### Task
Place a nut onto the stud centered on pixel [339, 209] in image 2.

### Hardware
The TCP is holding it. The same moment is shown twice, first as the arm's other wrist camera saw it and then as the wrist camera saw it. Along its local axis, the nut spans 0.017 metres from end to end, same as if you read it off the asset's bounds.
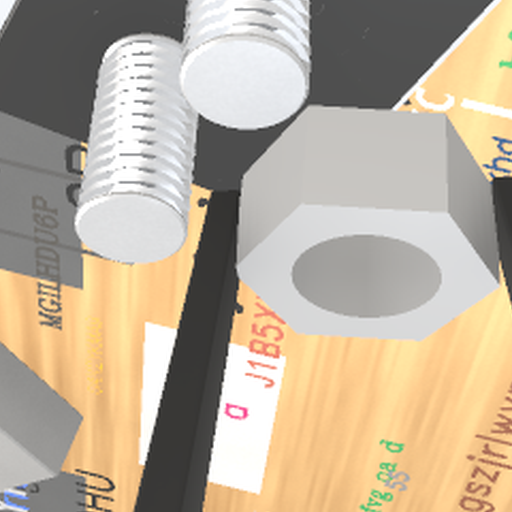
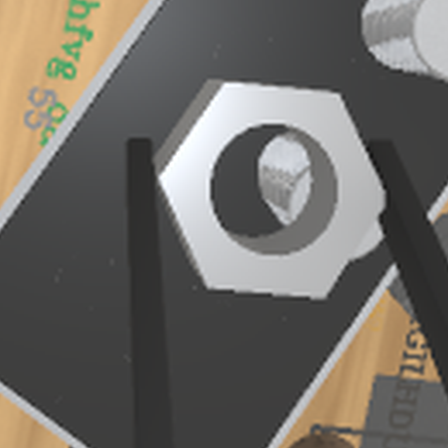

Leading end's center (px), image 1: (369, 181)
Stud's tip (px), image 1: (244, 86)
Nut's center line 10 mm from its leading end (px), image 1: (367, 237)
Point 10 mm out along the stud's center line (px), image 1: (242, 135)
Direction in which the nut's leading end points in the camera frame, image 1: [0.04, -0.80, 0.60]
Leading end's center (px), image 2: (252, 176)
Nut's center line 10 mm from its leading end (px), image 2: (264, 183)
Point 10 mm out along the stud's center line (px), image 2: (351, 220)
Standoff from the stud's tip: 12.9 mm
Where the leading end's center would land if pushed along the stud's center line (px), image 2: (243, 165)
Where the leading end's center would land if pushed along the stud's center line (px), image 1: (366, 118)
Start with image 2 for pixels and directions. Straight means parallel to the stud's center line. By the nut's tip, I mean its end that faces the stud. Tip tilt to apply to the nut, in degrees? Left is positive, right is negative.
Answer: -4°
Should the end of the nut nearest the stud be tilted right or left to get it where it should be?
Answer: right
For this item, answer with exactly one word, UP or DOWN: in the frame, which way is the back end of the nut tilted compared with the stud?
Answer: UP
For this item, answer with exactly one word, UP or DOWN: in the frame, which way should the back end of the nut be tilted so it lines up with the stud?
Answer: DOWN
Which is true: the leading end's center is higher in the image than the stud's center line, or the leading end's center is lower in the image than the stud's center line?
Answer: Higher
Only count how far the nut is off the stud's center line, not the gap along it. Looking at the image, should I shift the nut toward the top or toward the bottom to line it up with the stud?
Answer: Shift it toward the bottom of the image.
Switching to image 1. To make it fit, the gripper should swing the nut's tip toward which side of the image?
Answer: Left
